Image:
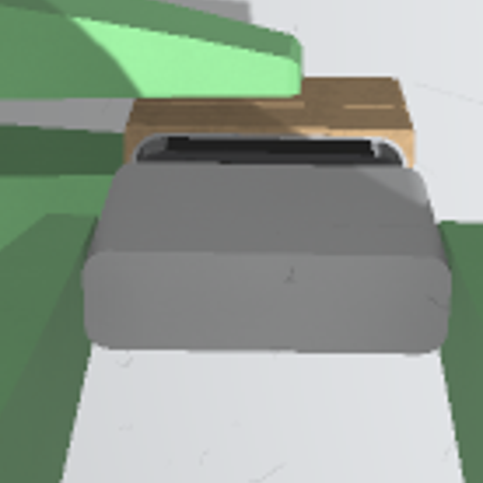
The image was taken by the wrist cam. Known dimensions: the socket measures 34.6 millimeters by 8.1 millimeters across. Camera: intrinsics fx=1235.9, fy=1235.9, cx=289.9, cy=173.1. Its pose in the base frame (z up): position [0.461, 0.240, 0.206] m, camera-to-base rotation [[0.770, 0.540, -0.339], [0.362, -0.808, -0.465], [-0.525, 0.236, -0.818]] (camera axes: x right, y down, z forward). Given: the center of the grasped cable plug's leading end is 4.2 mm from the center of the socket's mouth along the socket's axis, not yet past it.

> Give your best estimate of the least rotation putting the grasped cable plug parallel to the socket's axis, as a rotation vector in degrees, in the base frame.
[0, 0, 0]
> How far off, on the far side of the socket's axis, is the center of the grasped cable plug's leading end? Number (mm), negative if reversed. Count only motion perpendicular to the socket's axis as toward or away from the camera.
0.1
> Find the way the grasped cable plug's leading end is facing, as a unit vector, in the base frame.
[-0.52, -0.14, -0.84]
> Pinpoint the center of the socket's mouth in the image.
(269, 168)
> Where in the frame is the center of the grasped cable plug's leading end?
(269, 181)
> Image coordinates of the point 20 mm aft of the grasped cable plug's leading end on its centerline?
(268, 248)
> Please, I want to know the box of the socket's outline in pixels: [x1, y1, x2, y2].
[136, 136, 403, 199]
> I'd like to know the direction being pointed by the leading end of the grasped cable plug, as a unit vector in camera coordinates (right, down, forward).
[-0.01, -0.37, 0.93]
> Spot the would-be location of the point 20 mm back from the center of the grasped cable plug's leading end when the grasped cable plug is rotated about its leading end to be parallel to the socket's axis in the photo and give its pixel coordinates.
(268, 248)
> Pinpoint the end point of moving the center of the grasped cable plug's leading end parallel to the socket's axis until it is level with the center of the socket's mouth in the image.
(269, 168)
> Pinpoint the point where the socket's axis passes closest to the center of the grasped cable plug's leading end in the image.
(269, 180)
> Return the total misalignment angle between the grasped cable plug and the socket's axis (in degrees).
0
